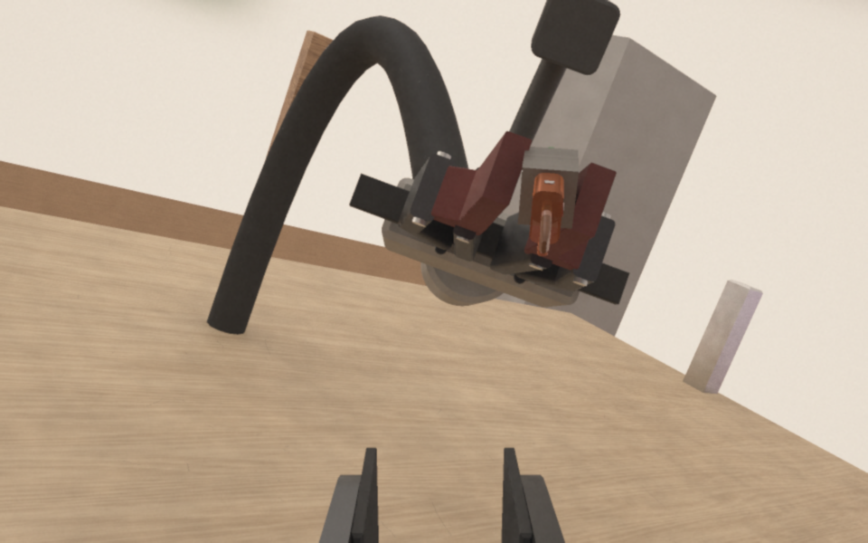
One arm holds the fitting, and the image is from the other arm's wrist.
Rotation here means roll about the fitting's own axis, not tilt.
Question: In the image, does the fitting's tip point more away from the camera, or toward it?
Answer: Toward
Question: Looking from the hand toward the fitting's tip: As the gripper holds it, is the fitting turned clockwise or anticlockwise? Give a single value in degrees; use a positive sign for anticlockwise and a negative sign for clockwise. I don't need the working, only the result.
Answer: -17.2
